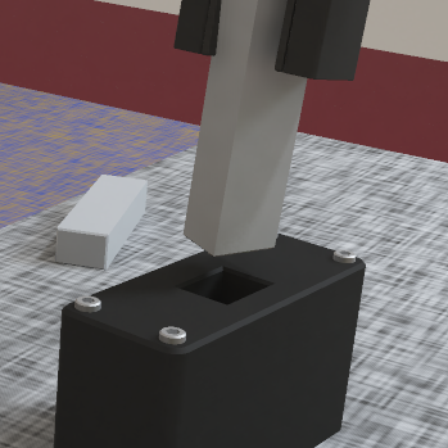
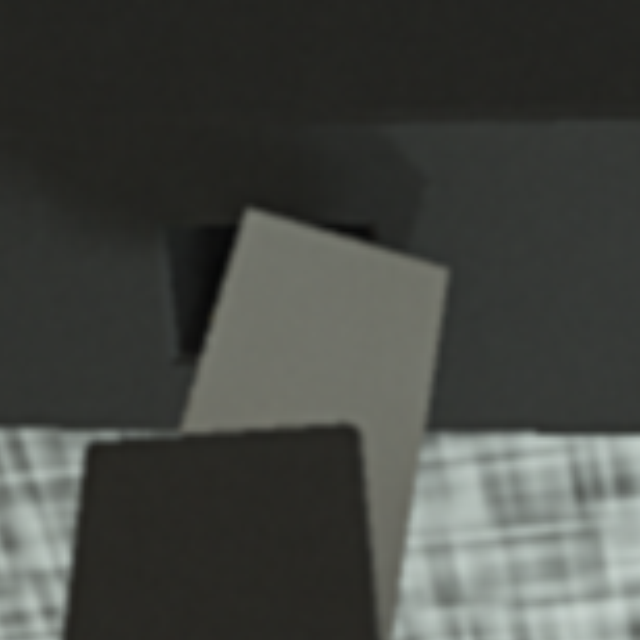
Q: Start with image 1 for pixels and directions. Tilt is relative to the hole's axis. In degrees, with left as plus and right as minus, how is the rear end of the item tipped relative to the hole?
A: -3.5°
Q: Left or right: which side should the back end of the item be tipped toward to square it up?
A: Left
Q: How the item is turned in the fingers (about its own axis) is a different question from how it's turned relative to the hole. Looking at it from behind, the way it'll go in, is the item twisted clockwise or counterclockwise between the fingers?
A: clockwise
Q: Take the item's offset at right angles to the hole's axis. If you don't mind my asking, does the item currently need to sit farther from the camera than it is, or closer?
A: closer
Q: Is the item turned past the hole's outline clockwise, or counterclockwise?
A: clockwise
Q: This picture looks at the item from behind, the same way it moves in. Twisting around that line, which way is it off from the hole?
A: Clockwise.
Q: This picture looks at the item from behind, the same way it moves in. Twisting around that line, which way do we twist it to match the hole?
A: Counterclockwise.
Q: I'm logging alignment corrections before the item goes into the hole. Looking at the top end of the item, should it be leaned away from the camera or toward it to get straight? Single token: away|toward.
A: away
